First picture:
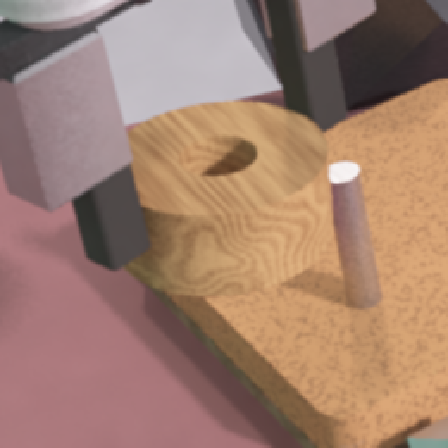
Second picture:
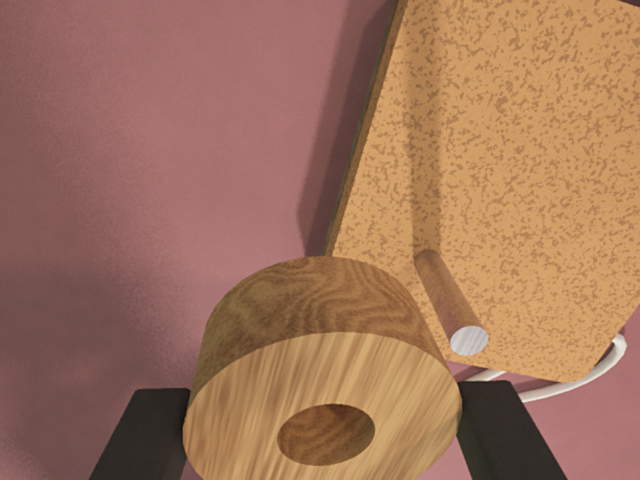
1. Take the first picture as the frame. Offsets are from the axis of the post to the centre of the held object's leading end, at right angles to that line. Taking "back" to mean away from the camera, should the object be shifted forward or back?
back

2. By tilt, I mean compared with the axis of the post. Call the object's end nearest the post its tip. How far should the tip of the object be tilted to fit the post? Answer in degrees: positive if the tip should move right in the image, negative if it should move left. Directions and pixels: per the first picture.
+6°

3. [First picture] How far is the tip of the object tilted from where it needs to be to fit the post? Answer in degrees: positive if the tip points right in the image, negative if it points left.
-6°

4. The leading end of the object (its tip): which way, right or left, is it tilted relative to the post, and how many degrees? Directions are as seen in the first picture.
Left, 6°

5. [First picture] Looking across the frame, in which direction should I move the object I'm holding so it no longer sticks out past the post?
To the right.

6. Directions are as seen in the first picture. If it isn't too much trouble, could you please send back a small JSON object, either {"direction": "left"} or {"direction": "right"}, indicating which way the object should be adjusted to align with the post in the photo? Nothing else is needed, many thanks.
{"direction": "right"}
